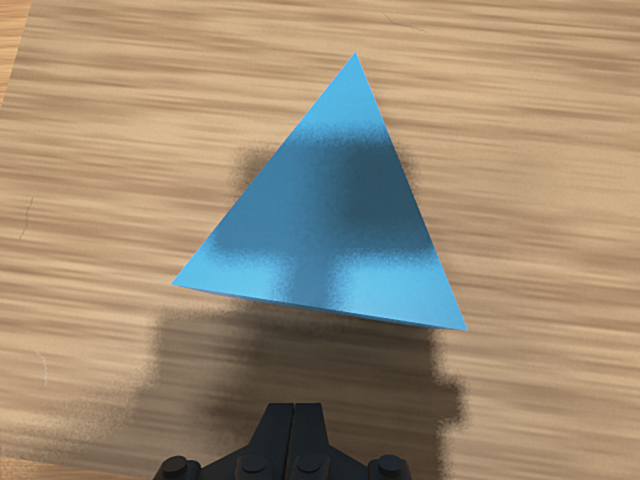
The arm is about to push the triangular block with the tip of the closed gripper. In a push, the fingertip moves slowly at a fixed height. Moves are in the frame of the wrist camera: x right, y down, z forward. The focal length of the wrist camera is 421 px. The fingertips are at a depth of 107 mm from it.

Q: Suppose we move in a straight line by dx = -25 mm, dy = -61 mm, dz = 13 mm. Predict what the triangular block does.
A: It slides, and turns clockwise by about 45° (seen from above).
